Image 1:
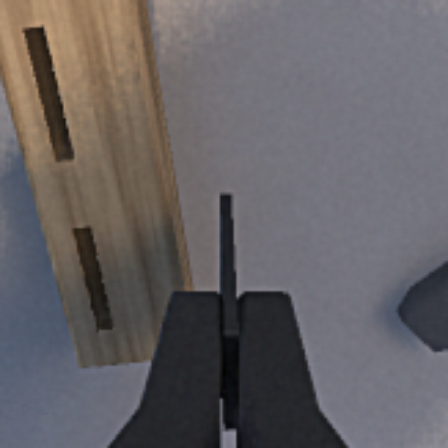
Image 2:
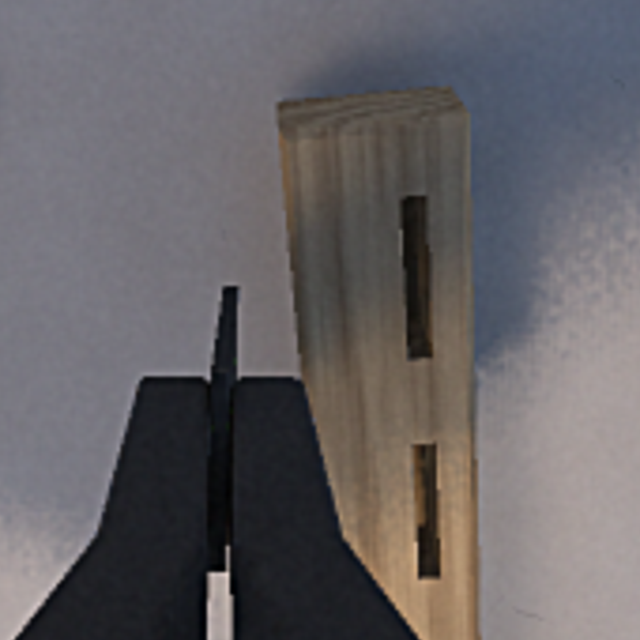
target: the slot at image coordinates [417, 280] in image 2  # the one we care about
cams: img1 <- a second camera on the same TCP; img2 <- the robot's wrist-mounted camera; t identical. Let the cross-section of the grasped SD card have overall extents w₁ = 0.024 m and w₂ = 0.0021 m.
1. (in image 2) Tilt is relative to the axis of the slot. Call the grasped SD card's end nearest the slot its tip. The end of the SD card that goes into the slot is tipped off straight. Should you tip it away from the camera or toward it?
toward
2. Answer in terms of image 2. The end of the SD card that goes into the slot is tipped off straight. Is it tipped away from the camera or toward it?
away
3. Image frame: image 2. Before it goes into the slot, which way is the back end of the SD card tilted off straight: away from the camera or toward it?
The back end is tilted 9° toward the camera.
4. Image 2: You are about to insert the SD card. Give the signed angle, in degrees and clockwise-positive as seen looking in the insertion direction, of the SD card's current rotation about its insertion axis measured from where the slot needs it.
+7°
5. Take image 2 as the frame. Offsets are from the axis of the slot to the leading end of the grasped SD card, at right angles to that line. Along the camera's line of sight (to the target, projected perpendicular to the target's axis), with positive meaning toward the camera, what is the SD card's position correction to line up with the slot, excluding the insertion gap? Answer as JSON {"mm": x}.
{"mm": 8.2}
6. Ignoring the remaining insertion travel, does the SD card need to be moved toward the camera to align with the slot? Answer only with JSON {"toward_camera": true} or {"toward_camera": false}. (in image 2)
{"toward_camera": true}
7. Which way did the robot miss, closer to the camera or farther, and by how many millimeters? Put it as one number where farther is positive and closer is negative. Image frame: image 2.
+8.2 mm
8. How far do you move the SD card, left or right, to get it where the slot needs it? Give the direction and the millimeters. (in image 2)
27.7 mm right
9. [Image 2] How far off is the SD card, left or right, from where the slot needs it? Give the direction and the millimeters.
27.7 mm left
